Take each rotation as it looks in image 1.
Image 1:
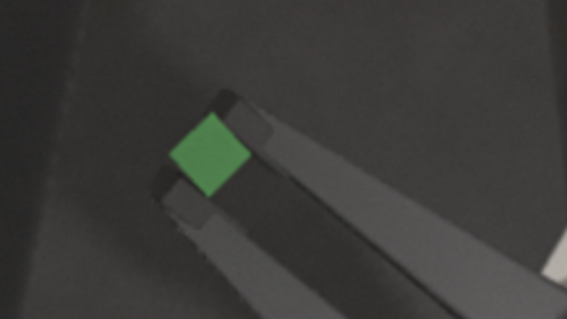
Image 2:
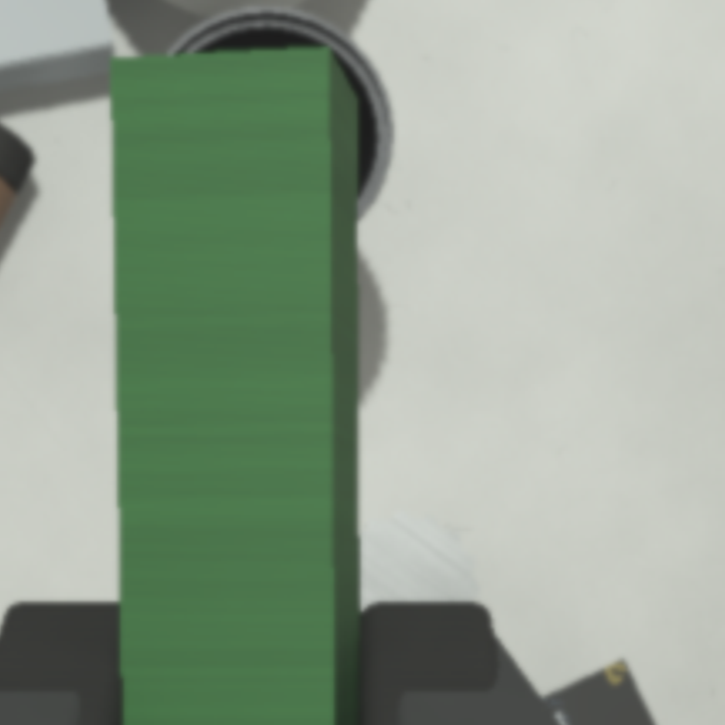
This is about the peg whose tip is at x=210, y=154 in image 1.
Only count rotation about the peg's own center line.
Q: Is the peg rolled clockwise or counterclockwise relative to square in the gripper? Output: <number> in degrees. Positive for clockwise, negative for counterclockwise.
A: 8
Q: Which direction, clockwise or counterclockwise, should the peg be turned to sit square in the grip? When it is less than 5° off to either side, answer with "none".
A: counterclockwise
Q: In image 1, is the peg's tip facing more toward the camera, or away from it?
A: toward
